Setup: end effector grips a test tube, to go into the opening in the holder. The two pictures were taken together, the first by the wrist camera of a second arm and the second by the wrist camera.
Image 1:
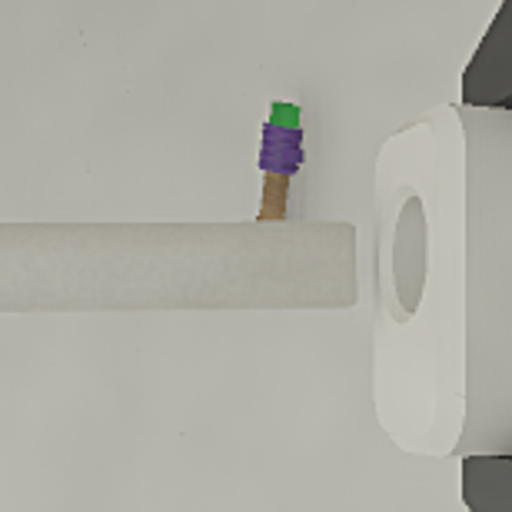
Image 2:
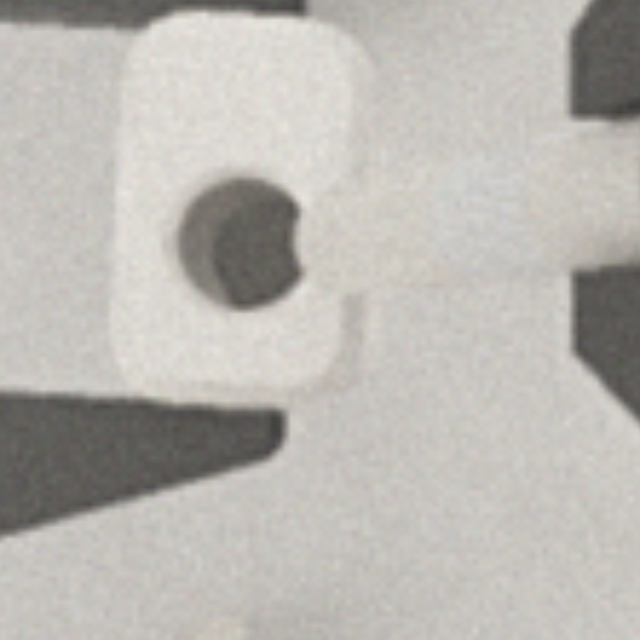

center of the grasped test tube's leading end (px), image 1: (355, 265)
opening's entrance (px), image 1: (402, 254)
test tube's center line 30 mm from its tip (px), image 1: (77, 267)
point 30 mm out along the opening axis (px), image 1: (105, 241)
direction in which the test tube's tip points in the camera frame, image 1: [0.99, -0.02, 0.12]
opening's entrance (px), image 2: (243, 242)
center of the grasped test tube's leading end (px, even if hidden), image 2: (344, 241)
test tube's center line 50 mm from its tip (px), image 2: (546, 209)
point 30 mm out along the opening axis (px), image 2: (210, 225)
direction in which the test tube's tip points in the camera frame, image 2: [-0.41, 0.00, 0.91]
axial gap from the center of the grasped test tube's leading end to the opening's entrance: 2.1 mm
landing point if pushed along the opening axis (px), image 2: (345, 242)
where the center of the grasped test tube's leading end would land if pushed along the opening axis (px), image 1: (373, 265)
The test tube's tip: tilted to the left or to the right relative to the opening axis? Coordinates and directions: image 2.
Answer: left
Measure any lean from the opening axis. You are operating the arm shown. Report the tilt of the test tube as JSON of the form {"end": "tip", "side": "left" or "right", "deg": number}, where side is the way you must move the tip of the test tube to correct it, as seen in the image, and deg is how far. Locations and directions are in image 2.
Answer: {"end": "tip", "side": "right", "deg": 18.8}
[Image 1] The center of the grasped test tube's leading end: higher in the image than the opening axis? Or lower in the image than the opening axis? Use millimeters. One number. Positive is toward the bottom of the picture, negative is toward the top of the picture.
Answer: 1.4
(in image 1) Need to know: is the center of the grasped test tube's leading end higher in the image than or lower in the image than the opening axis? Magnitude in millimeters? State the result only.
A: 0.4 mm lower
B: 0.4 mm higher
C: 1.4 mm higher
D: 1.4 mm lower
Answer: D
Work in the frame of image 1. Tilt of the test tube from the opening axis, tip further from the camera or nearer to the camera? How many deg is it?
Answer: nearer, 18.6°
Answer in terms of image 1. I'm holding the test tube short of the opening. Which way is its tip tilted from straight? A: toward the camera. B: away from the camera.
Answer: A
